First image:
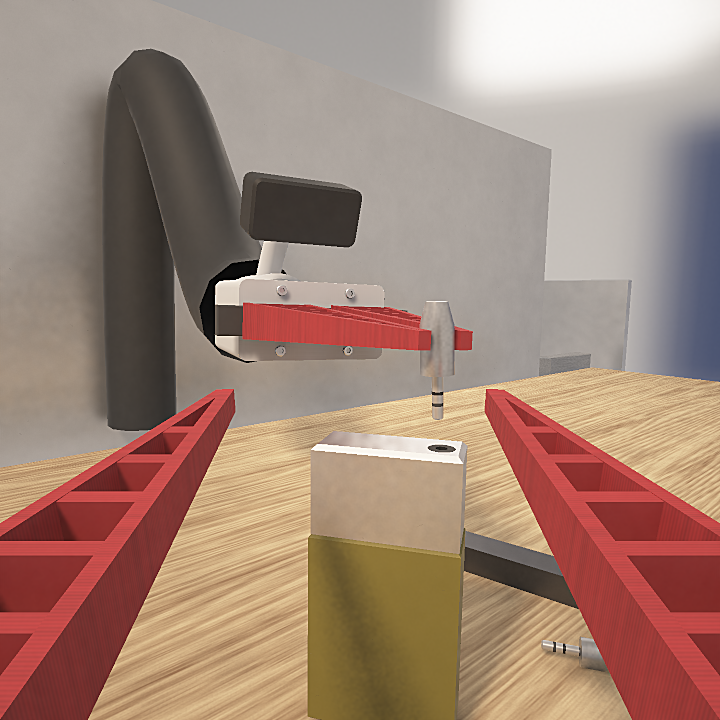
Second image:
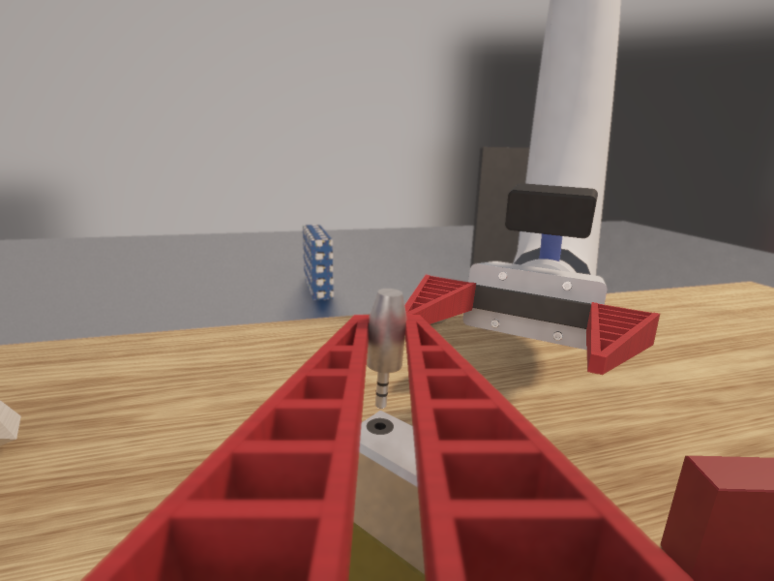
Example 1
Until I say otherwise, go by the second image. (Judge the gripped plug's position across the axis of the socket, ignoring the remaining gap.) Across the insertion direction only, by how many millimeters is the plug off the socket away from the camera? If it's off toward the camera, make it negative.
-2.4 mm
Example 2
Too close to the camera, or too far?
Too close.
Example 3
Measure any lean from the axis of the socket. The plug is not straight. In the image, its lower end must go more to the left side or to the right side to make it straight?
right
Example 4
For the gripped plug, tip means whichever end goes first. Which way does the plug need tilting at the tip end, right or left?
Right
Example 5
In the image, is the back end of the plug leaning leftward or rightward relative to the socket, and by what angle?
Rightward, 3.0°
